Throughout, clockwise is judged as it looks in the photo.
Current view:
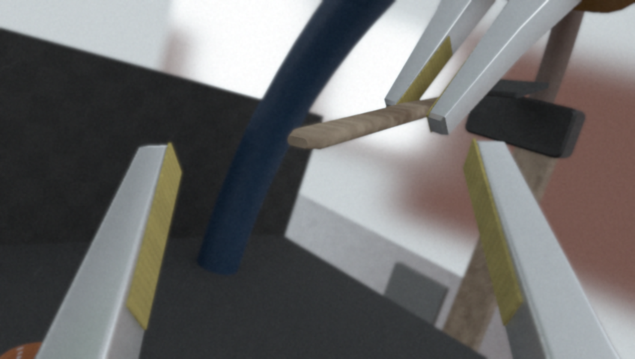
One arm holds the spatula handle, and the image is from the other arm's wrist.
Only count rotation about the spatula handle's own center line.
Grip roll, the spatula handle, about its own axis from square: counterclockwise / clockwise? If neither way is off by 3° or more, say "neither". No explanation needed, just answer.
Counterclockwise
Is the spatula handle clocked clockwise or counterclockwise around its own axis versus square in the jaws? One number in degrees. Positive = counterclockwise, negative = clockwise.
9
